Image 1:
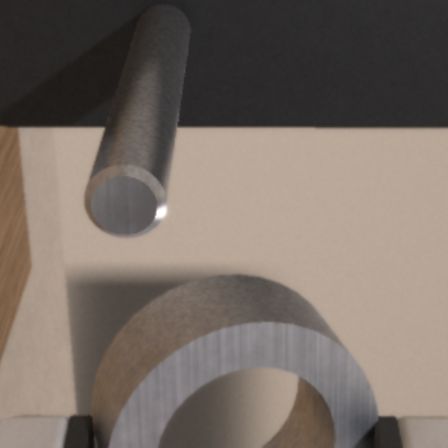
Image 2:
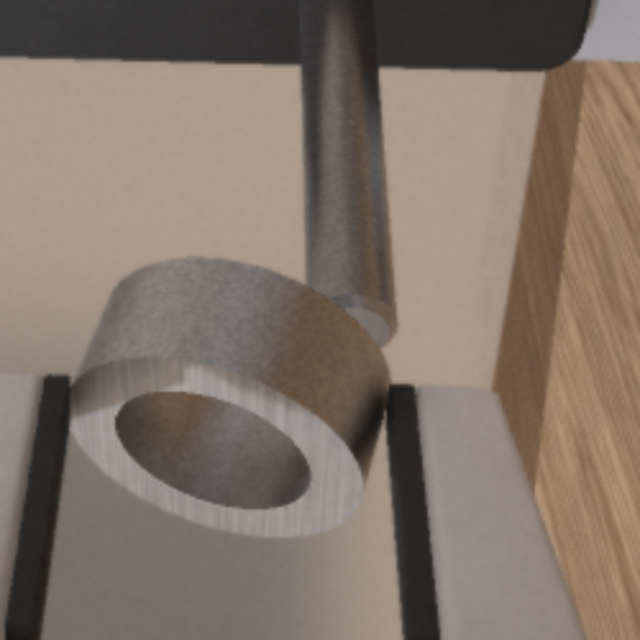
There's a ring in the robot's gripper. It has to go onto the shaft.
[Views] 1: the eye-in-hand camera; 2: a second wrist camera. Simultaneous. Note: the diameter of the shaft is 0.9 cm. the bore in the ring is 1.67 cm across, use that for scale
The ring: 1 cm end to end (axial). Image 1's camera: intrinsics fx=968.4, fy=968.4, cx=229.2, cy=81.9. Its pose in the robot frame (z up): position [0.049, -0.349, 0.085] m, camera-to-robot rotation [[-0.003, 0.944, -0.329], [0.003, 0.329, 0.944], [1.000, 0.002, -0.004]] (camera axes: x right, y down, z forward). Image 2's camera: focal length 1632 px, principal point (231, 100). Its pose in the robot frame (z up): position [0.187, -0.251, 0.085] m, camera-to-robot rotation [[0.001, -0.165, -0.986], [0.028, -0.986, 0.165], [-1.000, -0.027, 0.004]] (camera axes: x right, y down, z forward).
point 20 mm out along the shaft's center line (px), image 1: (100, 313)
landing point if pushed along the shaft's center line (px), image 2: (249, 234)
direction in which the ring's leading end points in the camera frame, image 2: [0.29, -0.70, 0.65]
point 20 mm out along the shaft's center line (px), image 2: (360, 505)
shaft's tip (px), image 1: (124, 205)
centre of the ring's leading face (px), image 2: (247, 351)
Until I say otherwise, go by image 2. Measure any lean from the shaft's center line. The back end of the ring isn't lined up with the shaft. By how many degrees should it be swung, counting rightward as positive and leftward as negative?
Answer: +16°
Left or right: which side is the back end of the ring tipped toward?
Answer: Left
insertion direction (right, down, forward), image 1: [0.00, -0.36, 0.93]
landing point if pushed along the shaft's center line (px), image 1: (220, 309)
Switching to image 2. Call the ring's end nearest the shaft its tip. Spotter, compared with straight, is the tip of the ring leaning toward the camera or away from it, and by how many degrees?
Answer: Toward the camera, 6°
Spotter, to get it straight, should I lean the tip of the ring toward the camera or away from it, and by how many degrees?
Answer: Away from the camera, 6°
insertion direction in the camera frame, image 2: [0.02, -0.65, 0.76]
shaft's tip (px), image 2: (352, 333)
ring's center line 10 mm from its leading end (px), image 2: (212, 449)
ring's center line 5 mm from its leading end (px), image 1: (231, 419)
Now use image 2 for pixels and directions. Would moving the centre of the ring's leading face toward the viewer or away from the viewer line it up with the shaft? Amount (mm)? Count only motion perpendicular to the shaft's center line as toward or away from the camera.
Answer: 14 mm away
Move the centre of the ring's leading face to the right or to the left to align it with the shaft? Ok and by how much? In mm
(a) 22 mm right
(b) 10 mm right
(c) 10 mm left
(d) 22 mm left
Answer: b
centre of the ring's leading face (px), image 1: (218, 391)
